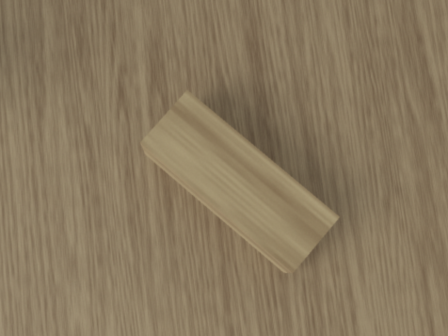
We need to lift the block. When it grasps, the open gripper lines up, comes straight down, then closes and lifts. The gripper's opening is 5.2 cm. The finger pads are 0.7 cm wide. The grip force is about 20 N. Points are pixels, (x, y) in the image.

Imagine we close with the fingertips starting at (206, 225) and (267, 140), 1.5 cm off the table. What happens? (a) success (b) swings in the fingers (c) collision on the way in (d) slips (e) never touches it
a
